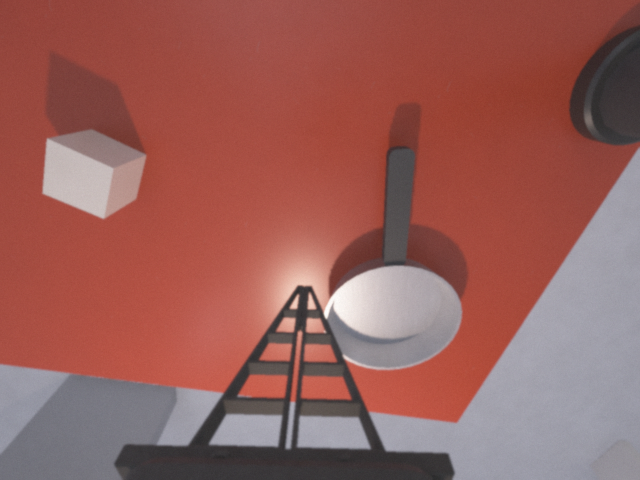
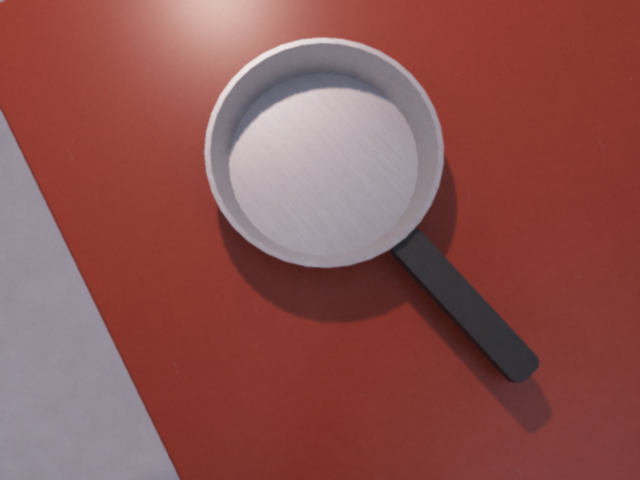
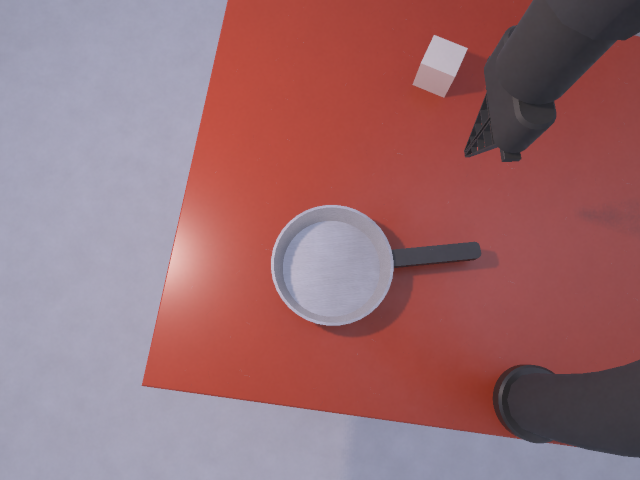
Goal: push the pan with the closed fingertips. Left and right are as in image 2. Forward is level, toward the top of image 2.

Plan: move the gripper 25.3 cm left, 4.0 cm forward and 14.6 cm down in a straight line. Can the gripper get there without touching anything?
No
